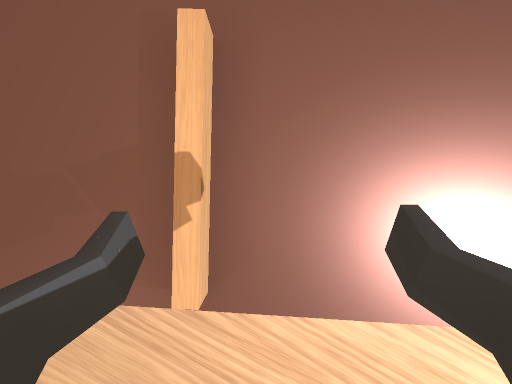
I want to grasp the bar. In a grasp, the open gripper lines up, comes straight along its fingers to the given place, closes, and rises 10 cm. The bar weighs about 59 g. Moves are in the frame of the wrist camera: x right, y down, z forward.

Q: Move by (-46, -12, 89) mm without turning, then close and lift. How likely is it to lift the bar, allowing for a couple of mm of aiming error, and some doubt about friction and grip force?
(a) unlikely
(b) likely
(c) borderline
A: b
